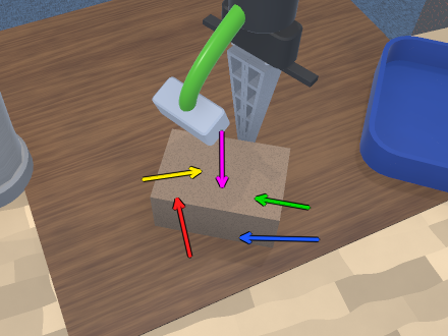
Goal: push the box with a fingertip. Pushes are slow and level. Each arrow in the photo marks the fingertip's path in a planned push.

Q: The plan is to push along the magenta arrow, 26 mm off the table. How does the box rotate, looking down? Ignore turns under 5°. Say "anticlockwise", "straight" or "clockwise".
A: straight
